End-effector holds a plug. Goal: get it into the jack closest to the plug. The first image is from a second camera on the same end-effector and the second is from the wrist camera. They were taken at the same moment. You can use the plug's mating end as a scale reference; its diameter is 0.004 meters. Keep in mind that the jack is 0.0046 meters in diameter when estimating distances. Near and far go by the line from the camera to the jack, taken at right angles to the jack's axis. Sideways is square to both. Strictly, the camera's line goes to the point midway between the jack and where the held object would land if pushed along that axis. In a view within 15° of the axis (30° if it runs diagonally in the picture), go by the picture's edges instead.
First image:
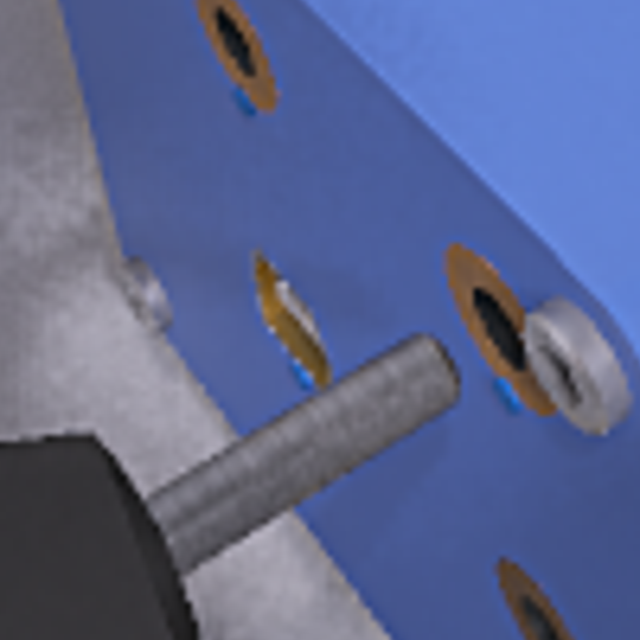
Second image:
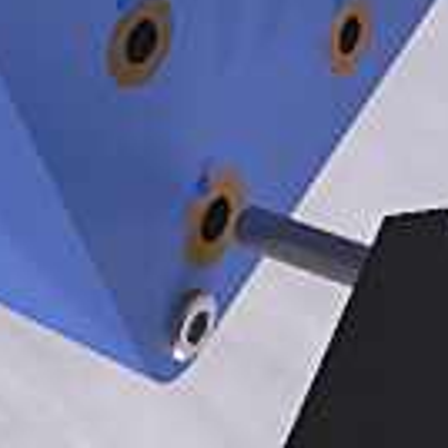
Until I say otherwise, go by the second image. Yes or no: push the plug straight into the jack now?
Yes. It's lined up and straight, so slide it straight in.
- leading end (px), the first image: (445, 362)
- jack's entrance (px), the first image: (500, 329)
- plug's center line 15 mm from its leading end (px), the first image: (199, 514)
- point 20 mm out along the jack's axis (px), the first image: (179, 540)
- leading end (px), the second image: (242, 224)
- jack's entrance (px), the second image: (215, 219)
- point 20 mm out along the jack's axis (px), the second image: (377, 283)
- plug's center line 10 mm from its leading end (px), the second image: (323, 253)
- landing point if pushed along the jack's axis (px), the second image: (216, 214)
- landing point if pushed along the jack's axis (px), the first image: (496, 328)
